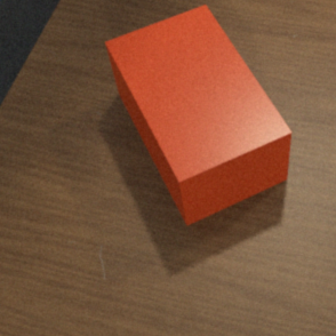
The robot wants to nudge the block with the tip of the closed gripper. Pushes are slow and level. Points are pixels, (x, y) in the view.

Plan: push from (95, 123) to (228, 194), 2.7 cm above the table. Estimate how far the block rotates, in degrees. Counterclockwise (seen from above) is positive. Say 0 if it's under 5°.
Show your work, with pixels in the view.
In the view, it goes mostly right.
The center of mass is at (196, 111). Projected to the push's height, it's at (195, 105).
The push's line passes below the center of mass.
Pushing right, below the center of mass, turns it counterclockwise.
Answer: 22
